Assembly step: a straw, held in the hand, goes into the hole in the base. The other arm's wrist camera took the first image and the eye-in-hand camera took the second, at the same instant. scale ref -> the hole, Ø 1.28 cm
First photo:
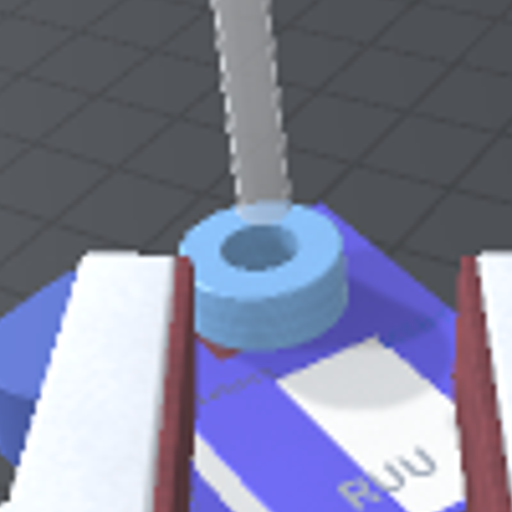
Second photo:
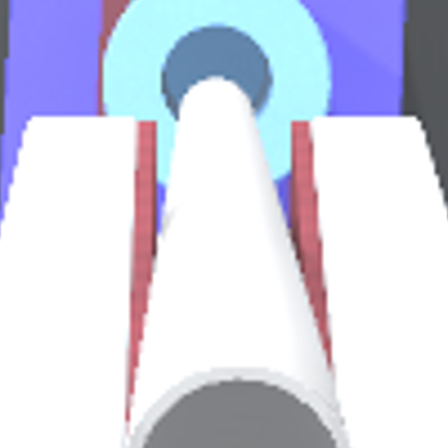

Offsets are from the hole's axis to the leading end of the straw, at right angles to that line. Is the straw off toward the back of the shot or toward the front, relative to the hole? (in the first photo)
Toward the front

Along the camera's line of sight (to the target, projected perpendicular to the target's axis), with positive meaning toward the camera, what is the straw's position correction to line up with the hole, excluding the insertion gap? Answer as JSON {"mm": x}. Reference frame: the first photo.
{"mm": -3}

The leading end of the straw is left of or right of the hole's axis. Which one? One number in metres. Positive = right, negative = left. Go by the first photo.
0.001

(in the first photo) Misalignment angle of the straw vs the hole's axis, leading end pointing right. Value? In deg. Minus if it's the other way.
0

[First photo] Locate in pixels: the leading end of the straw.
(265, 210)

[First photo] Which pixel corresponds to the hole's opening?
(260, 247)

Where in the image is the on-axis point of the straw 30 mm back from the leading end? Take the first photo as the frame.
(245, 43)

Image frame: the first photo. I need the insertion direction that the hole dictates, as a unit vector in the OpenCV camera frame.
[0.09, 0.92, 0.39]

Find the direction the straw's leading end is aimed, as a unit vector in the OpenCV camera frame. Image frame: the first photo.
[0.09, 0.92, 0.39]

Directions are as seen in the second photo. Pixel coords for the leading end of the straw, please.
(216, 115)

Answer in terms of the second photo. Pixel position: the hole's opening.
(216, 81)

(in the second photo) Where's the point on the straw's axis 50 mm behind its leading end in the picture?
(218, 160)

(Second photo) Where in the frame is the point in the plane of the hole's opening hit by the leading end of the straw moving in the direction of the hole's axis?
(215, 110)

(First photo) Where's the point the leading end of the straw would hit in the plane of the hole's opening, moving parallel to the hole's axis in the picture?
(270, 256)
